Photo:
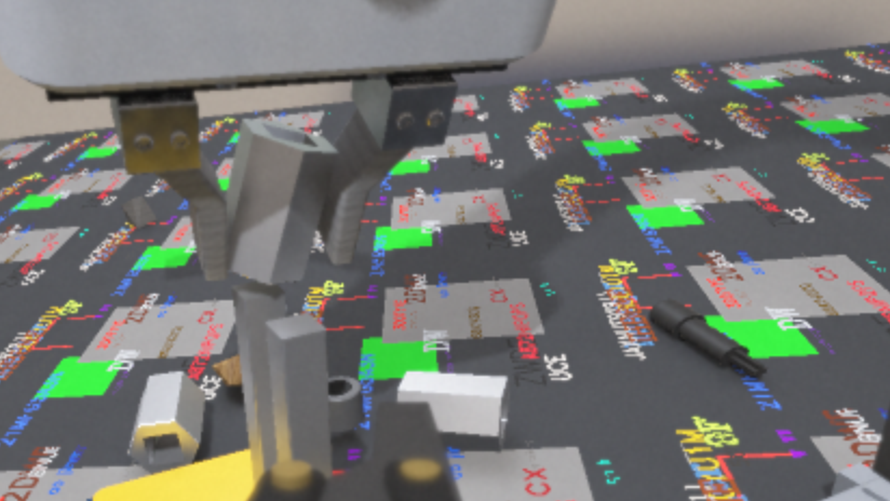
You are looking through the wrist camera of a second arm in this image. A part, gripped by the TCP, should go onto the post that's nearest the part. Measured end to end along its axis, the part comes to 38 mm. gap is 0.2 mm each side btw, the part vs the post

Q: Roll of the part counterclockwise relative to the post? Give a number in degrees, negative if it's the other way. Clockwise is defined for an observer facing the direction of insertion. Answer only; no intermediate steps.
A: -6.2
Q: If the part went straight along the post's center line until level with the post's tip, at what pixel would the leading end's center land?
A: [259, 286]
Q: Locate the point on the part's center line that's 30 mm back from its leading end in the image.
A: [283, 163]
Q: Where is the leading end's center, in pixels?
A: [258, 265]
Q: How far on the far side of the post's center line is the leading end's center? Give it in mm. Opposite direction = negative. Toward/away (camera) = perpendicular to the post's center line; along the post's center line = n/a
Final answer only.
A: 2
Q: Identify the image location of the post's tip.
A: [258, 289]
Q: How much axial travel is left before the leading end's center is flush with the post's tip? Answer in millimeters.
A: 6 mm
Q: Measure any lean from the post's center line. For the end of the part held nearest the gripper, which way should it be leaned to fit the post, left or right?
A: left
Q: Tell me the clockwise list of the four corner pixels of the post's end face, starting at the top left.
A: [230, 286], [270, 278], [285, 292], [244, 300]
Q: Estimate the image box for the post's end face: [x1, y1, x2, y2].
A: [230, 278, 285, 300]
